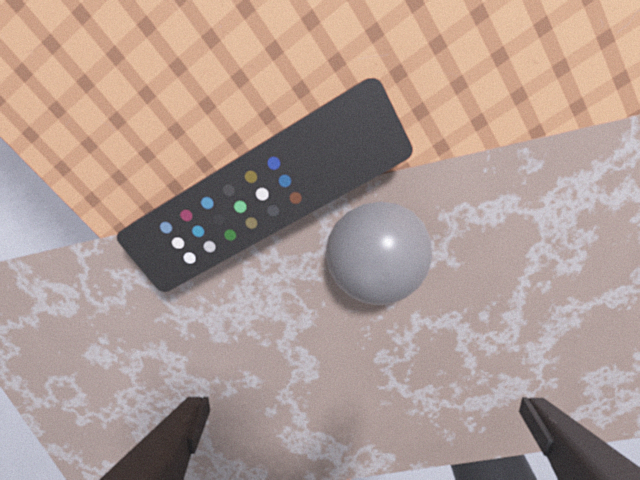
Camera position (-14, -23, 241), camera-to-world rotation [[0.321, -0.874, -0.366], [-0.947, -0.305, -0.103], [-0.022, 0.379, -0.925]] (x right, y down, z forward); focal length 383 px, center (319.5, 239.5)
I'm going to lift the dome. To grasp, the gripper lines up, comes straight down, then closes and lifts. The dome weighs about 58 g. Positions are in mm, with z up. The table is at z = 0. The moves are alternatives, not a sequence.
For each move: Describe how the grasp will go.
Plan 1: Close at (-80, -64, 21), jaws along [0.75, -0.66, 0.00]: The fingers miss it, and close on air.
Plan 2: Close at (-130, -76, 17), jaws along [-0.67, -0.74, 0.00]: A finger catches its edge, and pushes it aside.
